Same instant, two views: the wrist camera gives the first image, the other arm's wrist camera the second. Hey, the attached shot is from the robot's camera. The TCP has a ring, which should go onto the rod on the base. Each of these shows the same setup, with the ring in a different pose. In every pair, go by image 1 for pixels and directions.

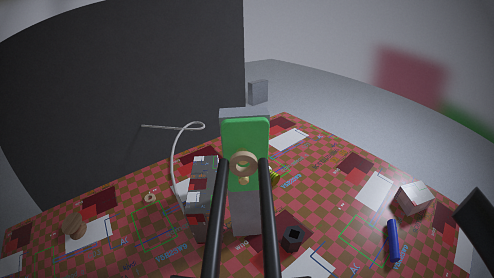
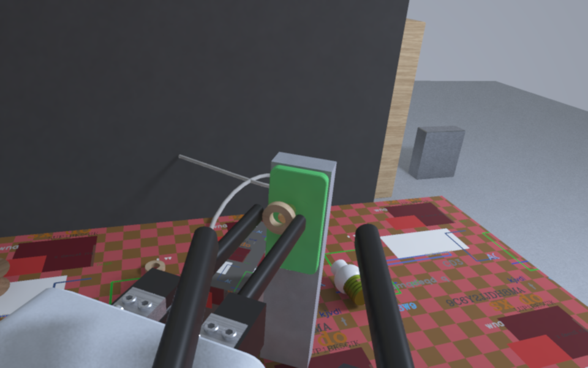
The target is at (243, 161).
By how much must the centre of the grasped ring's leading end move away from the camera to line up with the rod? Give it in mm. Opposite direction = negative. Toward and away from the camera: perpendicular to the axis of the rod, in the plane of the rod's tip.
7.8
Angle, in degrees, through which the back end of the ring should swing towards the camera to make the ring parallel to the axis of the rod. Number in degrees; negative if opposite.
0
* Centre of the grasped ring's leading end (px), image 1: (243, 161)

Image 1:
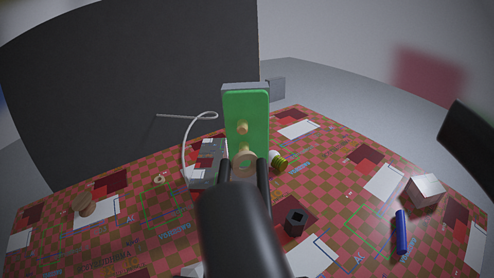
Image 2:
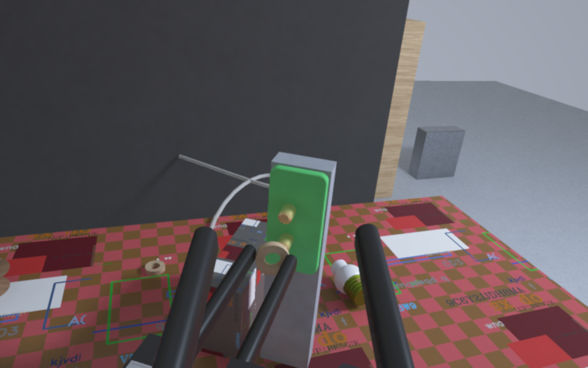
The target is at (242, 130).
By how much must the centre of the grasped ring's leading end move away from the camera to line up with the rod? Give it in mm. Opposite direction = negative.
-10.8
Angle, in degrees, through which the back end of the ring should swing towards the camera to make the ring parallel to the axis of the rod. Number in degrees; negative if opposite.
-8
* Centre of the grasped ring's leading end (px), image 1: (244, 162)

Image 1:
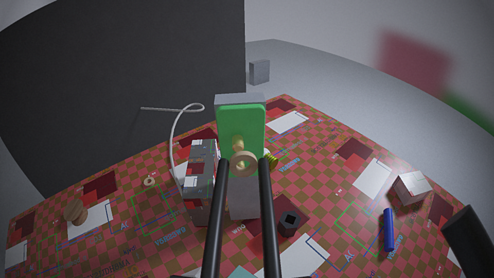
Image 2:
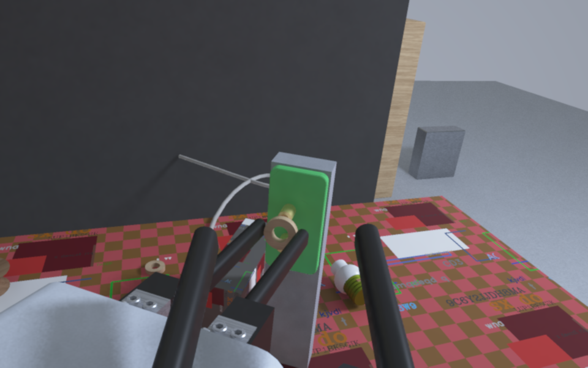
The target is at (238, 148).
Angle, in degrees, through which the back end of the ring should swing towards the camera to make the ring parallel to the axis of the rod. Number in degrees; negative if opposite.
-8
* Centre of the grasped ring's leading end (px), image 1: (243, 162)
